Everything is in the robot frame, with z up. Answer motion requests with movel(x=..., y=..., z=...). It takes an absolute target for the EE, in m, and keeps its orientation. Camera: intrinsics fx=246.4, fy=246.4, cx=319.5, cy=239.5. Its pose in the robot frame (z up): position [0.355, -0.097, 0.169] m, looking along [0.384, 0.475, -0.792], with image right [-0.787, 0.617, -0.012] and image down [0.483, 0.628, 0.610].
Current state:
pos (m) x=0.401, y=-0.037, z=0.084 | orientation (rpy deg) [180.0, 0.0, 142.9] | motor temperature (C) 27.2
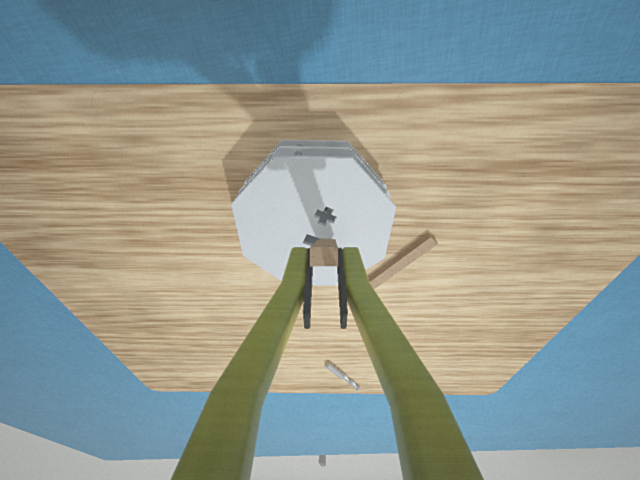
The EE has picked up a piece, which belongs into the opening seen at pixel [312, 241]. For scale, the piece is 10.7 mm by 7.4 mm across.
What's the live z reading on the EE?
0.084 m
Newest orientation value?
[180.0, 0.0, 142.9]
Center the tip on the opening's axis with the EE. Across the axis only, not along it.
movel(x=0.410, y=-0.042, z=0.084)
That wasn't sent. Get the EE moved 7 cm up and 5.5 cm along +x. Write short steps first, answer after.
Now at x=0.401, y=-0.037, z=0.084
Move by x=0.055, y=0.000, z=0.070
x: 0.401 + 0.055 = 0.456
y: -0.037 + 0.000 = -0.037
z: 0.084 + 0.070 = 0.154
Answer: movel(x=0.456, y=-0.037, z=0.154)
